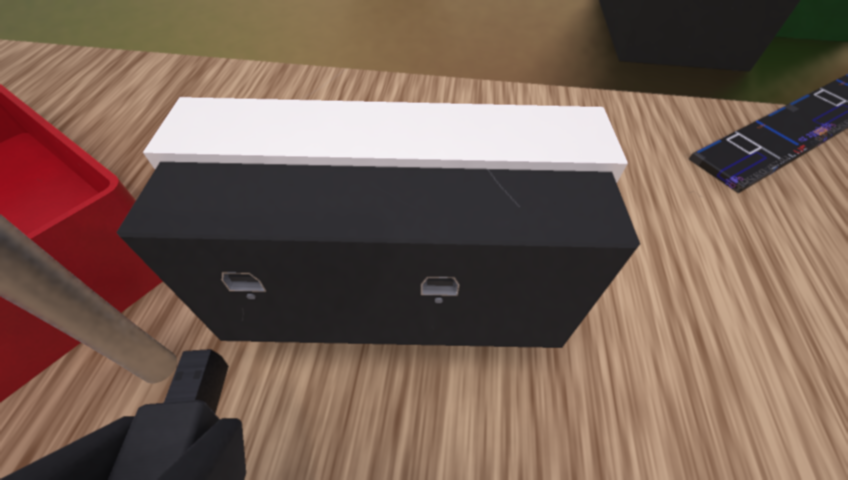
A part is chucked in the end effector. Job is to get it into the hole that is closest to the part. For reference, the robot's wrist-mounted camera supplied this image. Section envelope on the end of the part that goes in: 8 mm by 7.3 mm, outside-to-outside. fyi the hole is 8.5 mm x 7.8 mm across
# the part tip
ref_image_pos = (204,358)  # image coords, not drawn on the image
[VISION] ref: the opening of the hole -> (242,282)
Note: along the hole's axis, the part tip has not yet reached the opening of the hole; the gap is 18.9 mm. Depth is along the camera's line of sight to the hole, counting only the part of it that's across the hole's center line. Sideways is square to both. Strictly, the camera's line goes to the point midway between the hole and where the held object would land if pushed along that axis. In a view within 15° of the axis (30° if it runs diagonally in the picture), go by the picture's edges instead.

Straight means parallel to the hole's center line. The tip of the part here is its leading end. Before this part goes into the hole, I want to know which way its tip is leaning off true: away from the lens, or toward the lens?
Away from the lens

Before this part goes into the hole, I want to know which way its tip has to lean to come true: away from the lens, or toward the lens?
Toward the lens

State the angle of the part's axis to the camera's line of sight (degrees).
62°

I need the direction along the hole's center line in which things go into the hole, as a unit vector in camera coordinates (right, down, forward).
[0.01, -0.80, 0.61]

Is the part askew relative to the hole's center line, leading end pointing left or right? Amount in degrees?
Left, 1°

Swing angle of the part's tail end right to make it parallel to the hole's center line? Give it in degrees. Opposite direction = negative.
-1

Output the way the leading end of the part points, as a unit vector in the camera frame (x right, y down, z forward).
[-0.09, -0.70, 0.71]

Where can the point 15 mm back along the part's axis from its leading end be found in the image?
(179,431)

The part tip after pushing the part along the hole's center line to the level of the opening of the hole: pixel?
(231,281)

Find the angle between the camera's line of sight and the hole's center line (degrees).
62°
